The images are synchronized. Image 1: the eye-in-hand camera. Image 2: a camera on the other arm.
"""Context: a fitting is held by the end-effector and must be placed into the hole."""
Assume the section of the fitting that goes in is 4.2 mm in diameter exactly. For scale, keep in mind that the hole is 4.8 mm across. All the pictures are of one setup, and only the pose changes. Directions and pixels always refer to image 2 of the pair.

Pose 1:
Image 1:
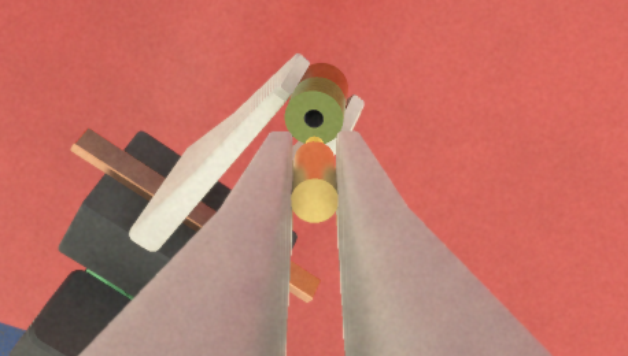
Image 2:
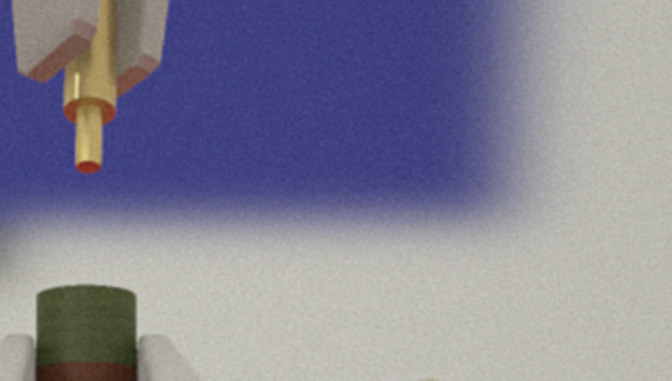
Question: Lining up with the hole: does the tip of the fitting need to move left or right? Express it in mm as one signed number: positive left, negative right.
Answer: 0.3
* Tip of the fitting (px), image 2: [88, 167]
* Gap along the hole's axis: 22.0 mm

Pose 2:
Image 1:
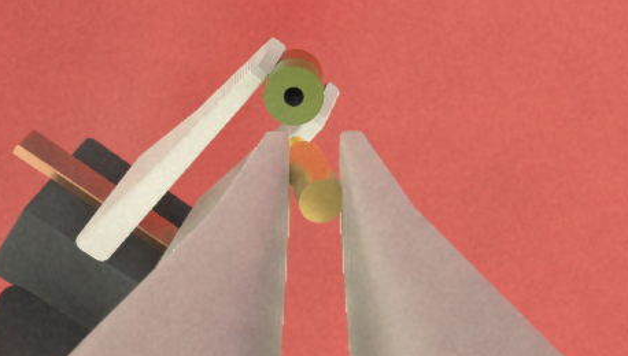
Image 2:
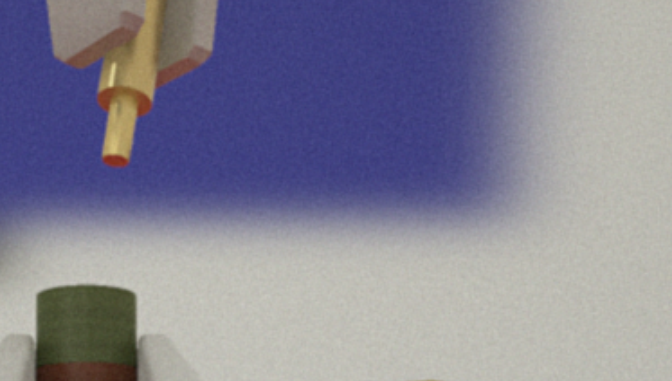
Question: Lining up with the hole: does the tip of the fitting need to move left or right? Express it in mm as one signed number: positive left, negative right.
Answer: 4.5
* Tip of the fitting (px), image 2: [115, 160]
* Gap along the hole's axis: 20.0 mm

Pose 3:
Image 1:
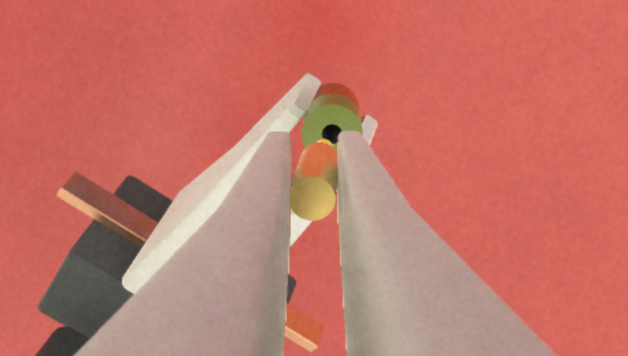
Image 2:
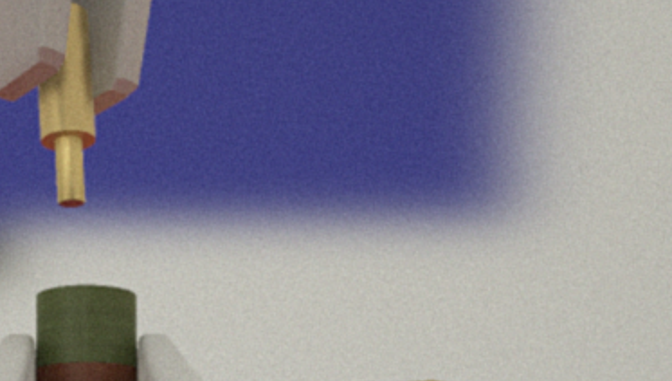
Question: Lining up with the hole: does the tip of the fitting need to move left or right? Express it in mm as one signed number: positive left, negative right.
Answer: -2.2
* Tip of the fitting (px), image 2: [71, 203]
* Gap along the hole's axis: 14.7 mm

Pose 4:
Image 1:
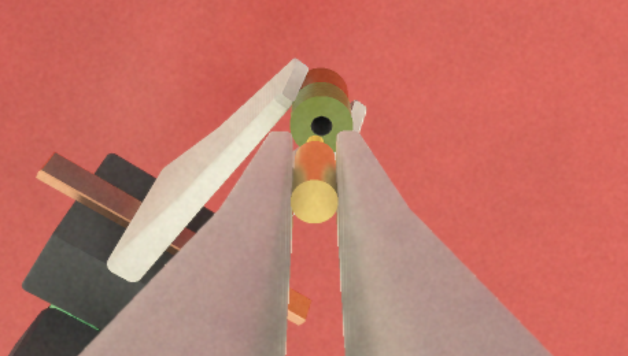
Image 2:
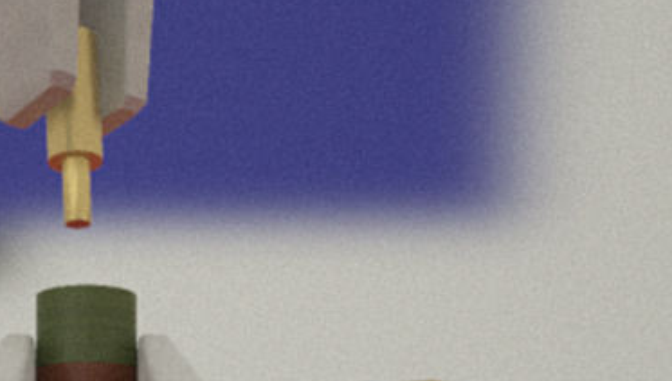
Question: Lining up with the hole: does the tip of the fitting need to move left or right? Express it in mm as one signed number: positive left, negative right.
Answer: -1.2
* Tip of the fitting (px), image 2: [78, 224]
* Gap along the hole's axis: 11.1 mm
